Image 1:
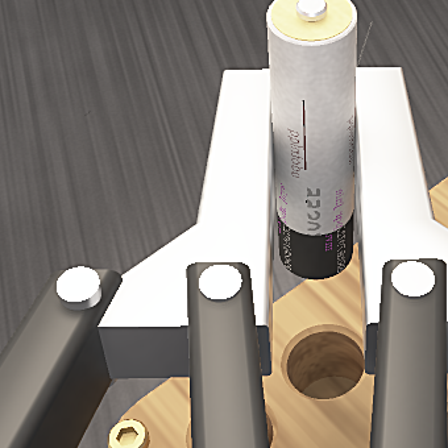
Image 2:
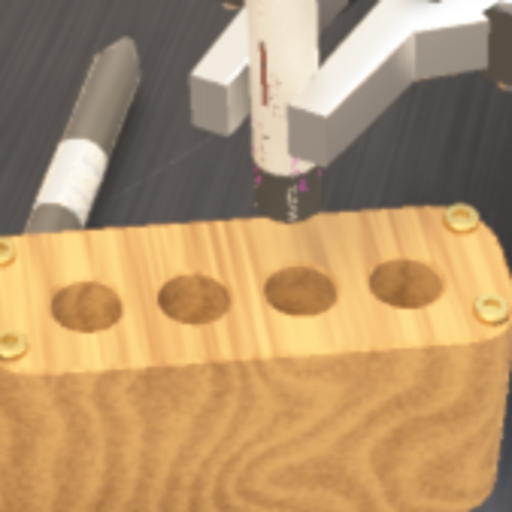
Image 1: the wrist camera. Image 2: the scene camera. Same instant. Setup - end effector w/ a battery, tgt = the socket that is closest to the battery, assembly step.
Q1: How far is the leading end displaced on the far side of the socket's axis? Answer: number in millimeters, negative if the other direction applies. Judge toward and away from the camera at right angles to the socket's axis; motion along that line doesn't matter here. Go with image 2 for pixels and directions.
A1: -3

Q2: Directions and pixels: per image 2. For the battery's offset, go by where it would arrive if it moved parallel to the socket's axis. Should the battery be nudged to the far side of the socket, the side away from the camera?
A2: Yes

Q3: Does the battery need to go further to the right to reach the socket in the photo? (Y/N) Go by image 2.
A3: Y

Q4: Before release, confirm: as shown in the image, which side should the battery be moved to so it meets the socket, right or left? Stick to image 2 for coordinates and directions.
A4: Right

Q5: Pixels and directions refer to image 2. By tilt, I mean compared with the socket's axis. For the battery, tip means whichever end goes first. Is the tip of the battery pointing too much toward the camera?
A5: Yes

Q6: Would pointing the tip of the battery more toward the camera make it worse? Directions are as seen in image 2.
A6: Yes

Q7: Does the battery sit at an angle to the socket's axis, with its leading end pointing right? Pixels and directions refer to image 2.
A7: Yes

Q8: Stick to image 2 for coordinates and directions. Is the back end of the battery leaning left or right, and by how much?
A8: Left, 5°
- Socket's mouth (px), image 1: (324, 361)
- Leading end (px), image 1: (316, 251)
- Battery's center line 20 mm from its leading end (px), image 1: (314, 155)
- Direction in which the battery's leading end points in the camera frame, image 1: [0.02, 0.73, 0.68]
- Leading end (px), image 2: (289, 204)
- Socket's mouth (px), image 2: (300, 288)
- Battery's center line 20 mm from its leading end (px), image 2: (284, 103)
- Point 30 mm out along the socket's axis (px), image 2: (309, 149)
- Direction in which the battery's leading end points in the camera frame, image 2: [0.09, 0.84, 0.53]
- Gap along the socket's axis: 21 mm
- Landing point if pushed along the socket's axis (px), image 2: (283, 301)
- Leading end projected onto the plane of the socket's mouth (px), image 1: (330, 337)

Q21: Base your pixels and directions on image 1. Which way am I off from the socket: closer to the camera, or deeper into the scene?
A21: Deeper into the scene.

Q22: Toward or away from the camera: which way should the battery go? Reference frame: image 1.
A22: Toward the camera
